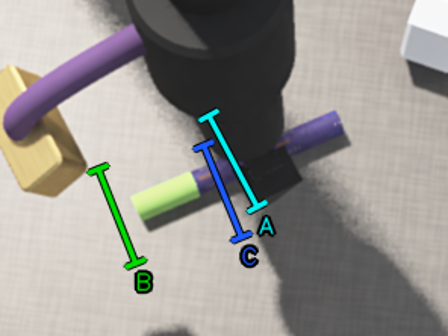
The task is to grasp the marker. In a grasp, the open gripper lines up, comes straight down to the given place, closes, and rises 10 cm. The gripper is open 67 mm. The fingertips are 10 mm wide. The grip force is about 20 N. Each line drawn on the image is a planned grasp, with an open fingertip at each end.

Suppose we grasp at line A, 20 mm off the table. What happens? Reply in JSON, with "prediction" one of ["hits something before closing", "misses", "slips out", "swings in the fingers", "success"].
{"prediction": "misses"}
